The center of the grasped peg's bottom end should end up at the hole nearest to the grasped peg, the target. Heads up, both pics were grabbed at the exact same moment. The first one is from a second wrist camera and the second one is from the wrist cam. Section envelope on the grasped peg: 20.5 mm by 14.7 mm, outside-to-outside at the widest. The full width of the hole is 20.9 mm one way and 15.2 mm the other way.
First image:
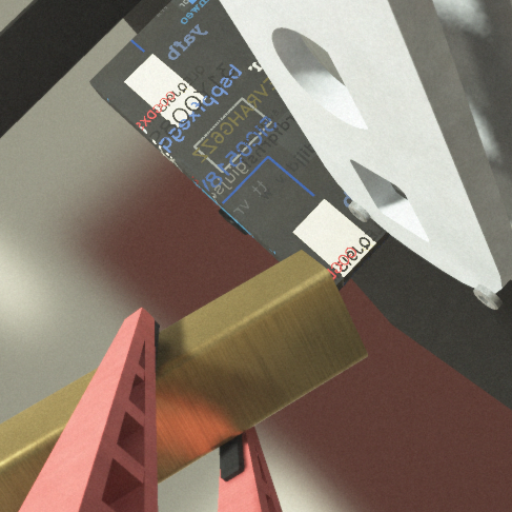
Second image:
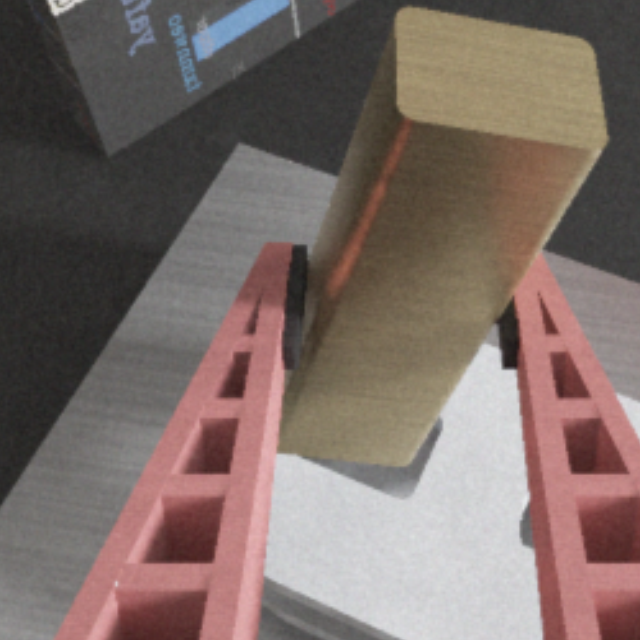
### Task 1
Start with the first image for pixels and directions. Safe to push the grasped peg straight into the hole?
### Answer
No. Swing the grasped peg's back end 15.5° right and 6.3° to the far side, pivoting on its tip. Turn it 24.2° clockwise, as seen from its back end. Move the grasped peg 5.4 mm left and 4.2 mm to the far side. Then push it straight in.
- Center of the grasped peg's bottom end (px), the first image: (333, 301)
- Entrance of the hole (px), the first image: (389, 201)
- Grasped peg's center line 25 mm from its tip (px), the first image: (222, 367)
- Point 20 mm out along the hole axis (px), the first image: (323, 271)
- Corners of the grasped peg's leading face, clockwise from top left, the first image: (298, 247), (329, 270), (370, 359), (337, 328)
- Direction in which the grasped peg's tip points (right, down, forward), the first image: [0.87, -0.48, 0.12]
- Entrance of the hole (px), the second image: (367, 434)
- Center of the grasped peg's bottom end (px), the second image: (341, 410)
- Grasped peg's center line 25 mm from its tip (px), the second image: (385, 318)
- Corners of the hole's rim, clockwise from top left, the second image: (329, 370), (447, 418), (409, 503), (286, 451)
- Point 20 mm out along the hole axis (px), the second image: (360, 378)
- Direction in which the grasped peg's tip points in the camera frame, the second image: [-0.25, 0.62, 0.74]
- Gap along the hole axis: 23.4 mm
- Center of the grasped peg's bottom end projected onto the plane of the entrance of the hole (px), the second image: (351, 474)
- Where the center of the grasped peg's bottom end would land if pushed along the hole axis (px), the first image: (414, 215)
